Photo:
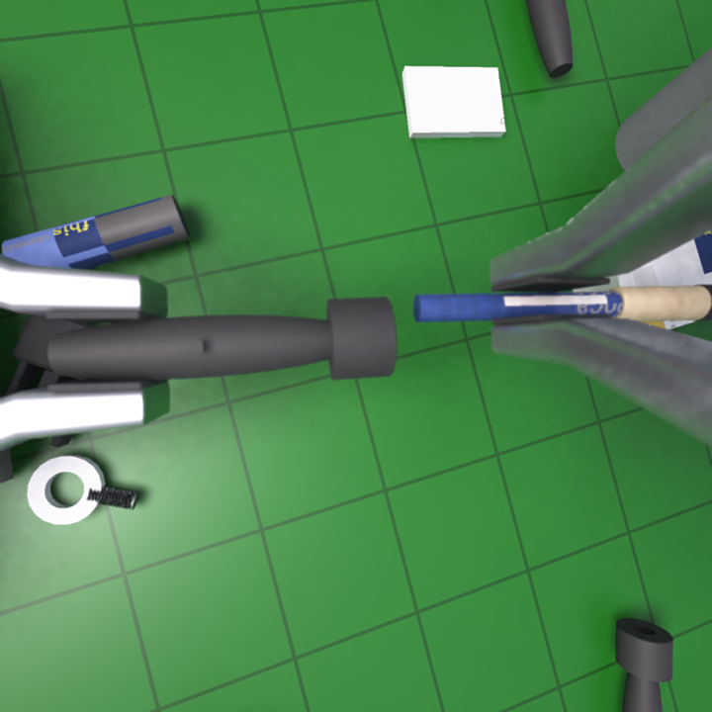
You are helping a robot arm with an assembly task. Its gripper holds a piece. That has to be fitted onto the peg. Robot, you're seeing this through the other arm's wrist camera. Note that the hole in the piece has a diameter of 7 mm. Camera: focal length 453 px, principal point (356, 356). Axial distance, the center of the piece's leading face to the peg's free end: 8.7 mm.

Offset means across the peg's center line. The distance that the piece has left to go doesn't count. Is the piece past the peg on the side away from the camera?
No
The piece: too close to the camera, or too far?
Too close
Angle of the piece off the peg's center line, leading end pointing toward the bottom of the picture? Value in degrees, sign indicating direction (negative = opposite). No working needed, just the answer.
-1.5
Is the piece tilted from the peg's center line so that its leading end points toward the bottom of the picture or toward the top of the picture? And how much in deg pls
1.5° up
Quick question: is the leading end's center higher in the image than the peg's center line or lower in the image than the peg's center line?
Lower
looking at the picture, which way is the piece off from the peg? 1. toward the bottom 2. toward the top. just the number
1
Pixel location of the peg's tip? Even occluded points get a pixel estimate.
(416, 308)
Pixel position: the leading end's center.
(388, 336)
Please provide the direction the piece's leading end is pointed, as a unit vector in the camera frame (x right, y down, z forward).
[0.99, -0.06, 0.13]
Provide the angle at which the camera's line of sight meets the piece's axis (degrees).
78.2
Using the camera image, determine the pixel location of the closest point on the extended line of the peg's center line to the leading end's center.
(380, 309)
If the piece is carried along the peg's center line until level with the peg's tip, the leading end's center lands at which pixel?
(427, 335)
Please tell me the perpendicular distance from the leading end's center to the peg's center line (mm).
10.2
